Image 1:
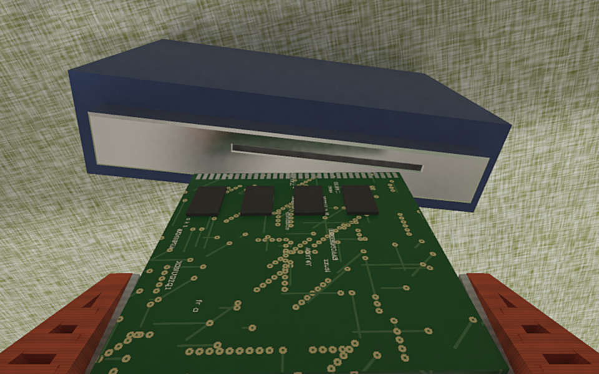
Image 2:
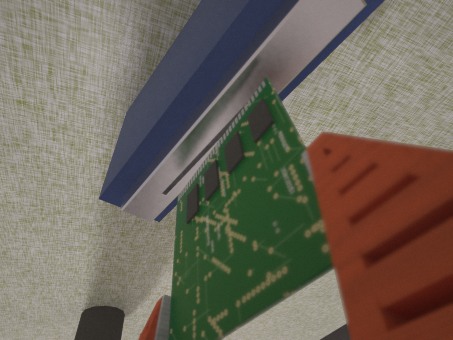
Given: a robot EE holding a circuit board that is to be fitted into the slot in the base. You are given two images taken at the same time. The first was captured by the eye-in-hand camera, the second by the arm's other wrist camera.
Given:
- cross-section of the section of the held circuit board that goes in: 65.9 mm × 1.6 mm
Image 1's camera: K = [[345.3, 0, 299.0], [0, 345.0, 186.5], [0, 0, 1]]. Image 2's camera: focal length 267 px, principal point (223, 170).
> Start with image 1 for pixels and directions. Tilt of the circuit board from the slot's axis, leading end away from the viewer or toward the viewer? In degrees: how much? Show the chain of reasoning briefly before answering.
Leading end at (297, 174)
50 mm back along its center line: (299, 295)
If it were straight, that would be at (300, 290)
The difference has a component of 5.0 px away from the viewer
At about 3.7 px/mm, that's 5.0 / 3.7 = 1.4 mm
Its back end leans asin(1.4 / 50) = 2° that way, so its leading end points toward the viewer
Answer: Toward, 2°
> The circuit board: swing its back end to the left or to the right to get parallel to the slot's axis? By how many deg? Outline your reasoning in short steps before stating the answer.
Leading end at (297, 174)
50 mm back along its center line: (299, 295)
If it were straight, that would be at (300, 290)
The difference has a component of 1.6 px to the left
At about 5.06 px/mm, that's 1.6 / 5.06 = 0.3 mm
Its back end leans asin(0.3 / 50) = 0° that way
Answer: 0°
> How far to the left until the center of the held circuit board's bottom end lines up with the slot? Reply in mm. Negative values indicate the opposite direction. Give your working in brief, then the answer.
Leading end at (297, 174), slot at (329, 158)
Gap along the axis ≈ 9.6 mm
Pushed straight in, it lands at (296, 162)
Its miss has a component of 32.6 px to the left
Scale that way ≈ 2.89 px/mm
Offset = 32.6 / 2.89 = 11.3 mm
Answer: -11.3
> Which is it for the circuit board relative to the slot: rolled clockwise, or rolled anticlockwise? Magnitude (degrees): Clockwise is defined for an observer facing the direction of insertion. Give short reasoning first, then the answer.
Across its leading end, its midline runs from (198, 175) to (395, 173)
Matched to the slot, that would run from (197, 164) to (392, 184)
So it's rolled about 7° anticlockwise
Answer: Anticlockwise, 7°
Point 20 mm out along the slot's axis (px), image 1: (335, 186)
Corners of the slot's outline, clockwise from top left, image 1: (234, 144), (421, 165), (419, 171), (234, 151)
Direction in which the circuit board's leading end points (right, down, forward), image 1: [-0.01, -0.51, 0.86]
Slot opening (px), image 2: (203, 152)
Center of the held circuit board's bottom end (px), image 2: (216, 147)
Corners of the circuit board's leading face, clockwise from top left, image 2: (263, 79), (267, 81), (181, 196), (178, 195)
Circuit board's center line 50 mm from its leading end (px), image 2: (228, 259)
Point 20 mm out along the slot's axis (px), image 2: (206, 184)
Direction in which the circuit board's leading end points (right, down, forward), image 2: [-0.08, -0.65, 0.75]
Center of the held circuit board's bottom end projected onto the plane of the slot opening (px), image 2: (214, 133)
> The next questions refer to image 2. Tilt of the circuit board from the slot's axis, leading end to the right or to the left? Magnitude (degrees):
Right, 1°
